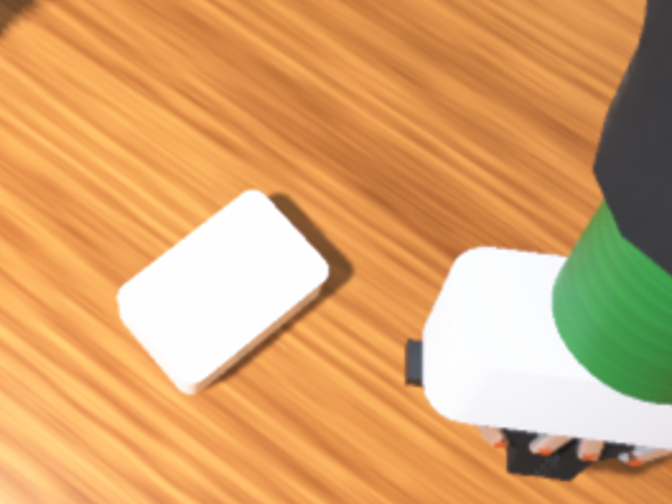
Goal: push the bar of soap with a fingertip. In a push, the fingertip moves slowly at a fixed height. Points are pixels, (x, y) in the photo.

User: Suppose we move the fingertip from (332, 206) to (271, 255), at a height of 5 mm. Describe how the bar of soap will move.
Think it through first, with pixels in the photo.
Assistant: In the photo, it goes mostly left.
The center of mass is at (222, 291). Projected to the push's height, it's at (221, 296).
The push's line passes through the center of mass.
Pushing left, through the center of mass, slides it with almost no turn.
Answer: It slides along with almost no turn.
